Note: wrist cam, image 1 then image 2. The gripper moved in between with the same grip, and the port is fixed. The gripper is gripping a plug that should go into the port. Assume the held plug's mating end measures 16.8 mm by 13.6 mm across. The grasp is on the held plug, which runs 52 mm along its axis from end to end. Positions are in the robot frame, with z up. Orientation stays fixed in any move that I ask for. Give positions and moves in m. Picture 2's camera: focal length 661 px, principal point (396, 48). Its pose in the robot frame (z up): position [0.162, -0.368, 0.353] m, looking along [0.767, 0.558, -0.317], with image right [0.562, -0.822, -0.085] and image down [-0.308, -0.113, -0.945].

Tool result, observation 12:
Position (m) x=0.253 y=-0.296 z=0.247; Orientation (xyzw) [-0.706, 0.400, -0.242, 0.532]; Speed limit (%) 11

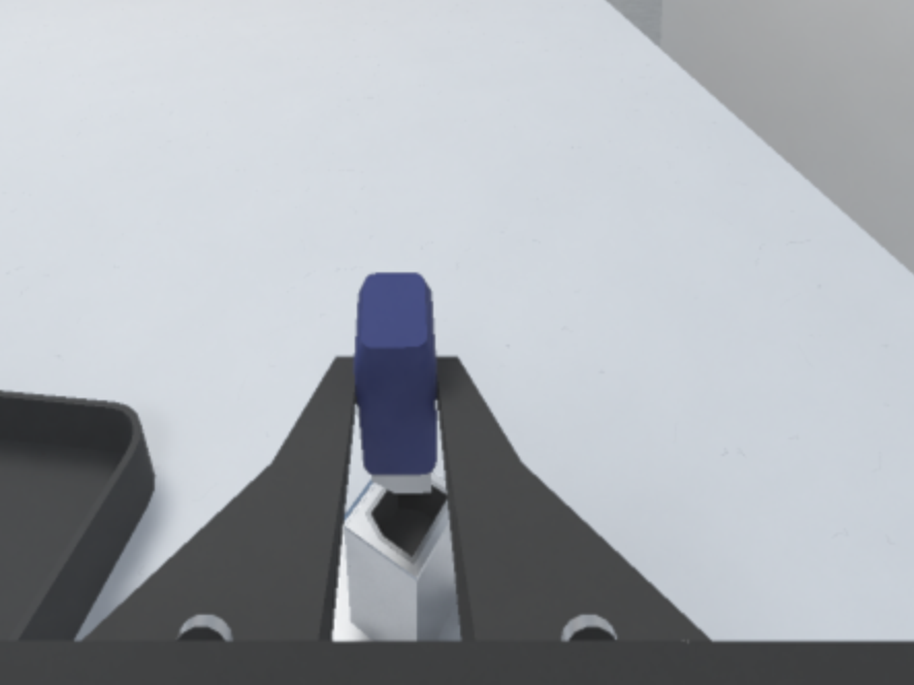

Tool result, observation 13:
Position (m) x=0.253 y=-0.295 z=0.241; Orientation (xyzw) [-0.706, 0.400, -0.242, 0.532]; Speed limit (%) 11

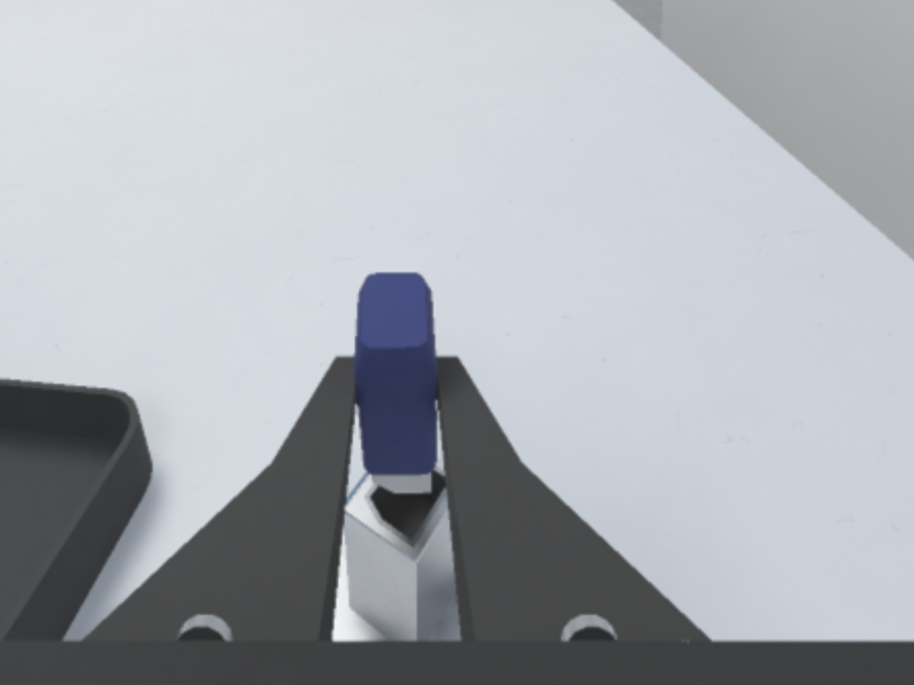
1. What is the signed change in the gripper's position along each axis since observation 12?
x=0.000 y=0.001 z=-0.006
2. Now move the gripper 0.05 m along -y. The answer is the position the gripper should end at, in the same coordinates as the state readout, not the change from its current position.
x=0.253 y=-0.345 z=0.241
